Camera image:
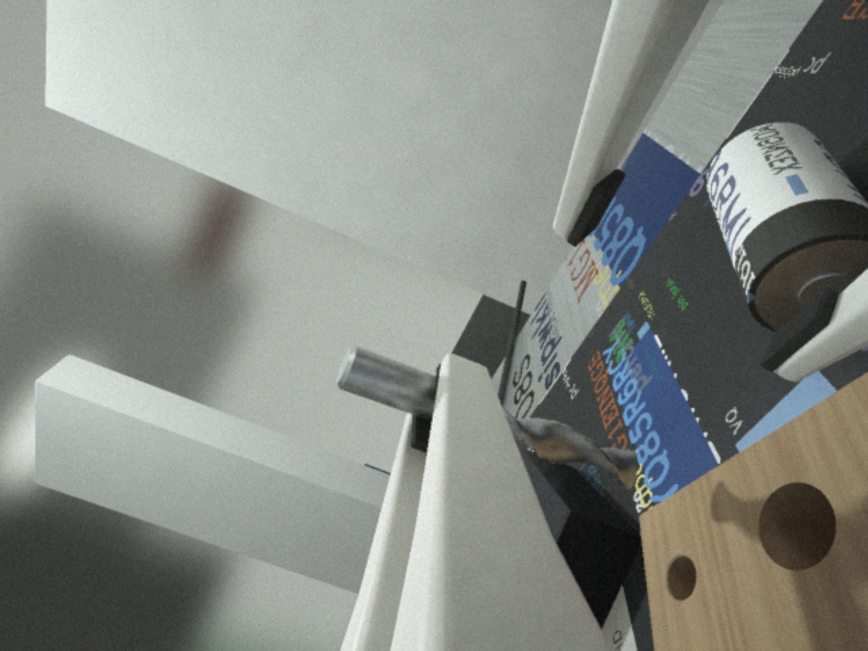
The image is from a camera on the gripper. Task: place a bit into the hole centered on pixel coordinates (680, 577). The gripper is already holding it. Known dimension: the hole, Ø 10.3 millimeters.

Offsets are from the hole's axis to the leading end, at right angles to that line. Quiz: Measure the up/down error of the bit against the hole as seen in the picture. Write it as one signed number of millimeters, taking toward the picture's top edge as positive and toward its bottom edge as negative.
+20.3 mm
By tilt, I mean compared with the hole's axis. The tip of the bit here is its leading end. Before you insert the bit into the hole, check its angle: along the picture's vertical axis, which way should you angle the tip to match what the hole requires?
Down
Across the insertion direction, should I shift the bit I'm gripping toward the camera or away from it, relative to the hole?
I should shift it toward the camera.
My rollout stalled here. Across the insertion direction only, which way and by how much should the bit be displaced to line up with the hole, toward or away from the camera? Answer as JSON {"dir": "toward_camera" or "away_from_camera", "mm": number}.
{"dir": "toward_camera", "mm": 3.0}
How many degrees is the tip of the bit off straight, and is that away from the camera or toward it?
8°, away from the camera
